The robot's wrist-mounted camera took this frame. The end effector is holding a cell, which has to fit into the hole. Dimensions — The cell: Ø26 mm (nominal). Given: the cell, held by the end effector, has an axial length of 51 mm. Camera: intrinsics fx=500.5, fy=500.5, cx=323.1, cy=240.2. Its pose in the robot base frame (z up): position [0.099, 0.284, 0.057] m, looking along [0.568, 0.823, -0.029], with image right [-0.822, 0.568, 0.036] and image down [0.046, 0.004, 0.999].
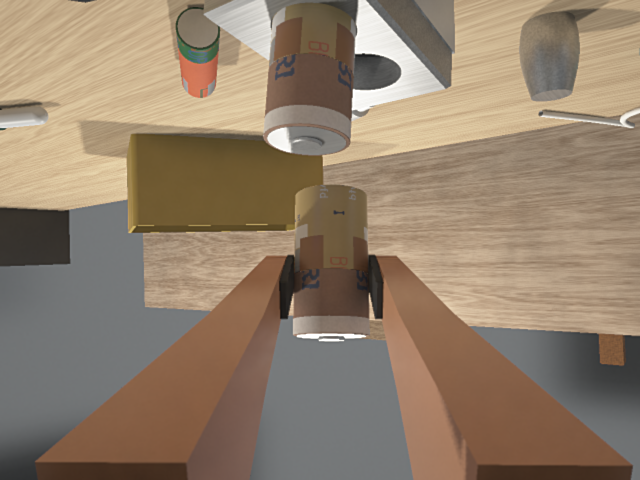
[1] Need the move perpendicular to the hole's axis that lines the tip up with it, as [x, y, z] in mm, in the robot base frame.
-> [-12.7, -2.2, -0.4]
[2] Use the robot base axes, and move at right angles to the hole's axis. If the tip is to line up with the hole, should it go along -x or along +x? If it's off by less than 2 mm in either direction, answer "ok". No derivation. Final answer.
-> -x
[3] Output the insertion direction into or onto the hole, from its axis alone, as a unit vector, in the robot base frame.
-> [0.00, 0.16, -0.99]
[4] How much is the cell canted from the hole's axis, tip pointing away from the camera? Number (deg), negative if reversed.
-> 5
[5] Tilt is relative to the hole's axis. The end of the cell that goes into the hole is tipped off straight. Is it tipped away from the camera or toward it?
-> away
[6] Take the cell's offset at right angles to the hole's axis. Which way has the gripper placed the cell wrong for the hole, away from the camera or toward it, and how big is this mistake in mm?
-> Away from the camera, 9 mm.
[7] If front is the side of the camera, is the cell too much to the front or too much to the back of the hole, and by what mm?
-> Too much to the back, 9 mm.
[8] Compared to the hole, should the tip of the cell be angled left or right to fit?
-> Right.
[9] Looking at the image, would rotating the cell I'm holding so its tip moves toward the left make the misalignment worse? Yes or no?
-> Yes
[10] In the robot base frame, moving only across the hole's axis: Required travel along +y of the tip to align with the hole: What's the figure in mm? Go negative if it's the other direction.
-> -2
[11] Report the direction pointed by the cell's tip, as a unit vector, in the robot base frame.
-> [0.09, 0.20, -0.98]
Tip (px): [331, 196]
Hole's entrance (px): [363, 73]
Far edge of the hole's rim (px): [362, 90]
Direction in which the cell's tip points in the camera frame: [0.00, -0.97, 0.24]
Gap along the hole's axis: 44 mm
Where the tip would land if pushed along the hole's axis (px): [337, 83]
